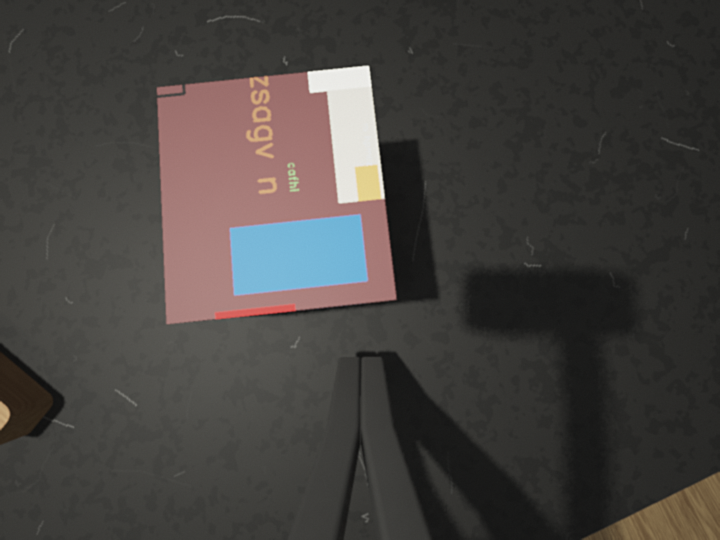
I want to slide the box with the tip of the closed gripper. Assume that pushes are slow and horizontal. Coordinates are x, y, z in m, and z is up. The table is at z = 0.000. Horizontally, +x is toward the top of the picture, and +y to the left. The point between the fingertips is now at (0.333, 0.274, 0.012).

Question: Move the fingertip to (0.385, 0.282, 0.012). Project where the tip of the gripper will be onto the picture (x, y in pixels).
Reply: (340, 233)

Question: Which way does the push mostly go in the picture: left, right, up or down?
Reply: up

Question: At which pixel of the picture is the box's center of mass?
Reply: (291, 214)

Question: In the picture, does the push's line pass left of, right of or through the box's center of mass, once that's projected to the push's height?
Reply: Right of it

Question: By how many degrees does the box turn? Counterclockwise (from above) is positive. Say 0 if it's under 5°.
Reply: 16

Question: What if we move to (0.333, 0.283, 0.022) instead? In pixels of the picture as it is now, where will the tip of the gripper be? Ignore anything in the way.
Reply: (335, 373)
